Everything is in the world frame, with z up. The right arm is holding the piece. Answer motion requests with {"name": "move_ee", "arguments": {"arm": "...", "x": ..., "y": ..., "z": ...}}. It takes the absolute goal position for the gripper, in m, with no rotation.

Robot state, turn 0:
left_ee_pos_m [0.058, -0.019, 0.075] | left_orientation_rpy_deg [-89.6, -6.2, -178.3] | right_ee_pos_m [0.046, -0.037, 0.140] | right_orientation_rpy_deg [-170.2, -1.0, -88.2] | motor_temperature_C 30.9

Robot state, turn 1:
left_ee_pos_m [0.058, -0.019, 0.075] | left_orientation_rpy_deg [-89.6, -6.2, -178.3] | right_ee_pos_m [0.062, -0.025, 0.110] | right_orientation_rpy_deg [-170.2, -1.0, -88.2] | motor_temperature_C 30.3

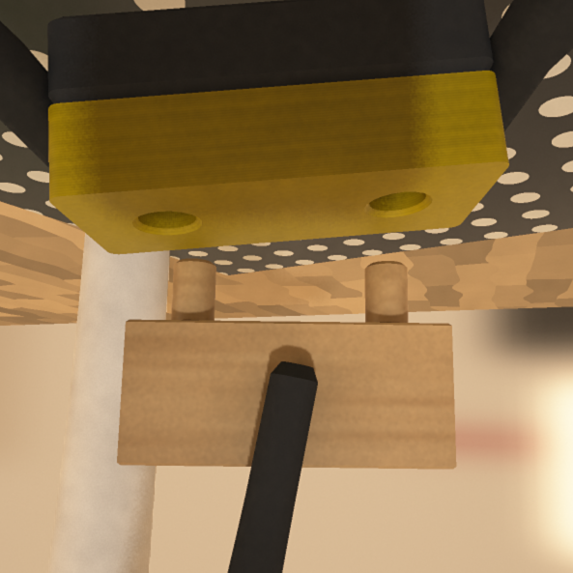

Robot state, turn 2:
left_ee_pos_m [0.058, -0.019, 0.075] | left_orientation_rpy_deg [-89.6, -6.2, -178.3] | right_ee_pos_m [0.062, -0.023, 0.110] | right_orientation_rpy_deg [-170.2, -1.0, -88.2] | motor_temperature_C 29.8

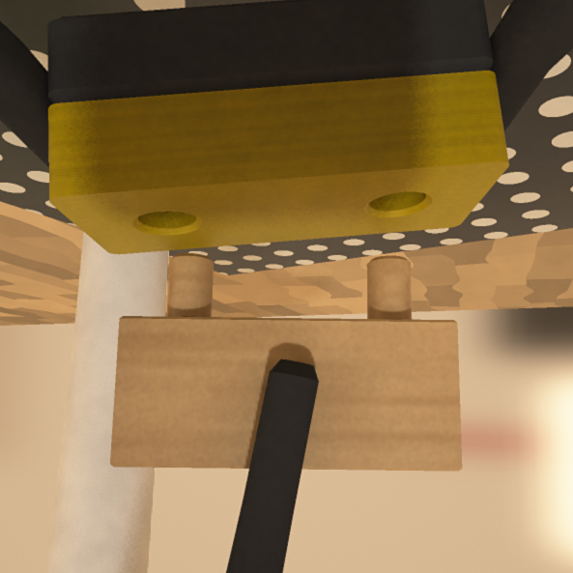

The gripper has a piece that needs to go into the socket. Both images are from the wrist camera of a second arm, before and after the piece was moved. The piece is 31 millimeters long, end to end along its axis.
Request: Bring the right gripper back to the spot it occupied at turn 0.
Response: {"name": "move_ee", "arguments": {"arm": "right", "x": 0.046, "y": -0.037, "z": 0.140}}

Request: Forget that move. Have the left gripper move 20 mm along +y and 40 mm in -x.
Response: {"name": "move_ee", "arguments": {"arm": "left", "x": 0.018, "y": 0.001, "z": 0.075}}

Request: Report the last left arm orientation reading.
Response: [-89.6, -6.2, -178.3]
